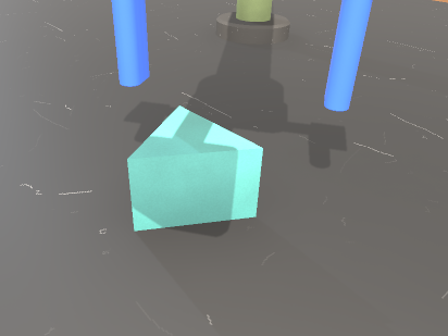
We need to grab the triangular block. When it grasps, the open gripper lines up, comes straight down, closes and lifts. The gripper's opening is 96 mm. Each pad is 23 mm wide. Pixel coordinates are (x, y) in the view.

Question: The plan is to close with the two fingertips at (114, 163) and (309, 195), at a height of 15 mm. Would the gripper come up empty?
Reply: No
